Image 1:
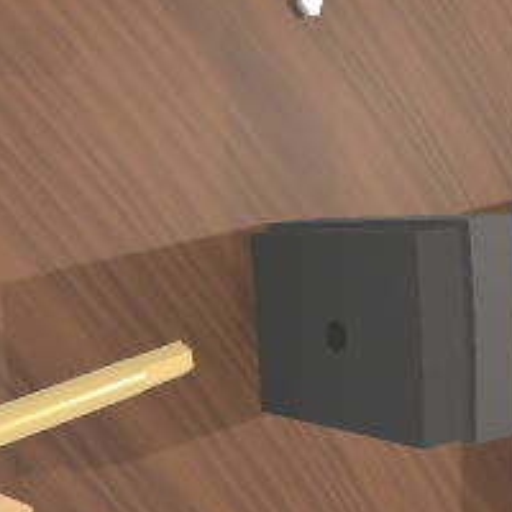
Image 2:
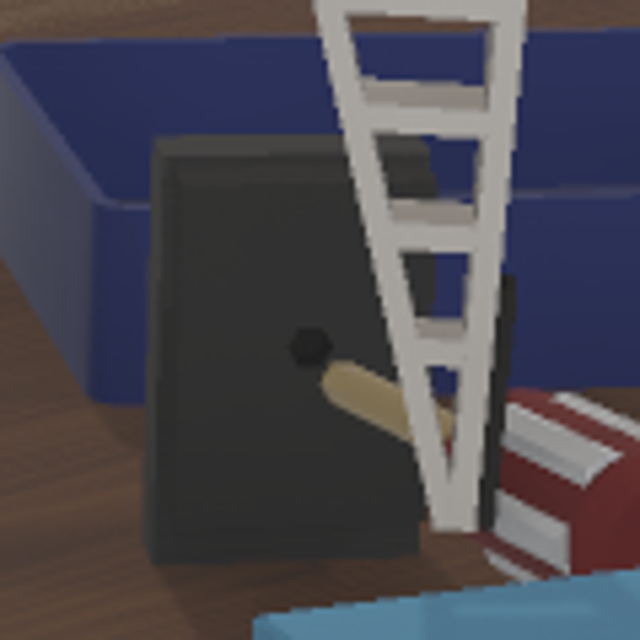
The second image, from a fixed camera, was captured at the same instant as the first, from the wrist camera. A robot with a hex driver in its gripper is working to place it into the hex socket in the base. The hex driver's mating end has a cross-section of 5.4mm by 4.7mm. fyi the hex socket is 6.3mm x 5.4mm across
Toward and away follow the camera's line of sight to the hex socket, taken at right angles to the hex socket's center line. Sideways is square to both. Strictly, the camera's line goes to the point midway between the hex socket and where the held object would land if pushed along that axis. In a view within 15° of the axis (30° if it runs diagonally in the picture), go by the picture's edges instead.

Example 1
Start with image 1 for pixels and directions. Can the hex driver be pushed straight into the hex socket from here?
Not yet. Tilt the hex driver's back end 9° up in the image and 5° farther from the camera, pivoting on its leading end. Roll it 3° counterclockwise, as seen from its back end. Shift the hex driver 0.9 mm down in the image and 5.5 mm farther from the camera. Then guide it straight in.
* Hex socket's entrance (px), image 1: (335, 335)
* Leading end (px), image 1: (184, 356)
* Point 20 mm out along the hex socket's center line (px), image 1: (247, 351)
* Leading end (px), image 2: (340, 381)
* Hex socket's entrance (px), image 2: (310, 347)
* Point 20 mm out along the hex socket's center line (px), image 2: (333, 387)
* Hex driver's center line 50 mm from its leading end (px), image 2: (465, 445)
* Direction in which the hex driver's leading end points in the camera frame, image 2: [-0.36, 0.02, 0.93]
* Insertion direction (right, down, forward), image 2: [-0.22, -0.10, 0.97]
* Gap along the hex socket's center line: 36.4 mm
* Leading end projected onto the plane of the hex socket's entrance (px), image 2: (298, 309)
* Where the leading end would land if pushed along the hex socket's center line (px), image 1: (354, 326)
